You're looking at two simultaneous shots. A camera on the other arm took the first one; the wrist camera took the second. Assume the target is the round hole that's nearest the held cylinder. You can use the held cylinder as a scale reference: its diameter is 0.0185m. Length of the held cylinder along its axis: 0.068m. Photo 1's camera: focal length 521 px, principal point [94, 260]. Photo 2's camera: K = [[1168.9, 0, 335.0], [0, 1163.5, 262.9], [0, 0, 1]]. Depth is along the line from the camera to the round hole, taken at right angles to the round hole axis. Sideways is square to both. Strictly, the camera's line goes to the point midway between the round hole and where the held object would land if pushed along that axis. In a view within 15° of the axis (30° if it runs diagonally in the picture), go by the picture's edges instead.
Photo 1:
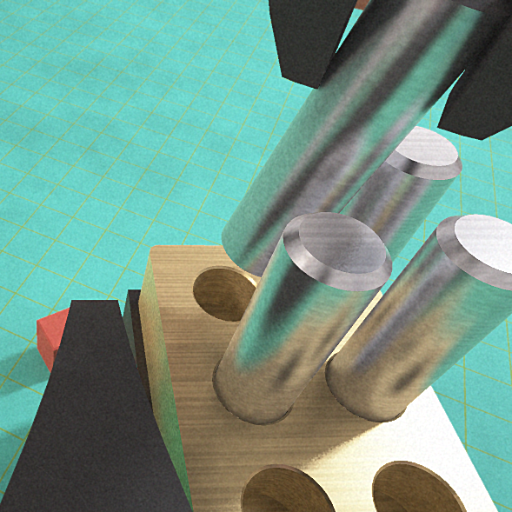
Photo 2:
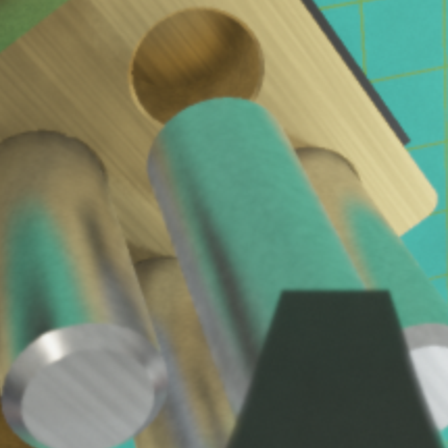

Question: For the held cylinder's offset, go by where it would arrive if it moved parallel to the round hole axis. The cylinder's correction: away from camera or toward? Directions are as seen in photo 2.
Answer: Toward the camera.

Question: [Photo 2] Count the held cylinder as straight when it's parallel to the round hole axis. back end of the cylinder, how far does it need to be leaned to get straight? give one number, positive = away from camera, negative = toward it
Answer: -9°

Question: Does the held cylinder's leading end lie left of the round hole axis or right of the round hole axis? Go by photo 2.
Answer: left

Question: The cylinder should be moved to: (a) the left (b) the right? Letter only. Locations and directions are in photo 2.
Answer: b
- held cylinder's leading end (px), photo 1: [253, 252]
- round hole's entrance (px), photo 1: [226, 292]
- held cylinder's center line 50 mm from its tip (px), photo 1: [387, 73]
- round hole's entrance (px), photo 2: [197, 73]
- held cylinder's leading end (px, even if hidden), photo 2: [213, 149]
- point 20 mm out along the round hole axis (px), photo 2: [230, 132]
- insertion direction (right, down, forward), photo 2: [-0.31, -0.51, 0.80]
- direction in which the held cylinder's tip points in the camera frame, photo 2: [-0.32, -0.64, 0.70]
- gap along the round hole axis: 20 mm
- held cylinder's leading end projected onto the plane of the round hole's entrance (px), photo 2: [182, 89]
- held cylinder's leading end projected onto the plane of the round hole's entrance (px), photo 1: [231, 301]

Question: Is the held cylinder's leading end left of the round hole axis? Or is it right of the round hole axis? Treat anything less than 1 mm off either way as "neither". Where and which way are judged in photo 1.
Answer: right

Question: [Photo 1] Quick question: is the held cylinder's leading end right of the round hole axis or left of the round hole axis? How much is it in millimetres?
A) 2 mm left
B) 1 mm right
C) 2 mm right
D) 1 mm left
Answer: C

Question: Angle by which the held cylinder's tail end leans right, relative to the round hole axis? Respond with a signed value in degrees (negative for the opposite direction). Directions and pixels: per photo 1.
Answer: 10

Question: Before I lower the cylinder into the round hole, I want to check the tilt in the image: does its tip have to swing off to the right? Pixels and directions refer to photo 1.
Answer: Yes

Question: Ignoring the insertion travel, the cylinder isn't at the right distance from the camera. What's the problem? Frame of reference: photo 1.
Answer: It's too close to the camera.
